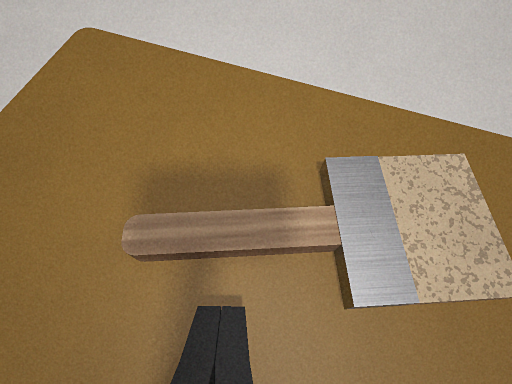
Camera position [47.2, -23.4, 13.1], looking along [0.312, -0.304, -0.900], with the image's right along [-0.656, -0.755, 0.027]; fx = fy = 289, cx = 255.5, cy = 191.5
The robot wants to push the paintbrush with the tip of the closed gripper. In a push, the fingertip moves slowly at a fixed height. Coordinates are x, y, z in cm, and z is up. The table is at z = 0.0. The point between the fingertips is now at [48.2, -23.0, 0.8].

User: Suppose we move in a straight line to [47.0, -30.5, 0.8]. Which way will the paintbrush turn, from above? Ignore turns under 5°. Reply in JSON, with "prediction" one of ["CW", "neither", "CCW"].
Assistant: {"prediction": "neither"}

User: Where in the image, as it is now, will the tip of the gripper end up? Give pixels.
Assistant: [368, 221]

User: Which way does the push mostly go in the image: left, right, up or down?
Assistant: right
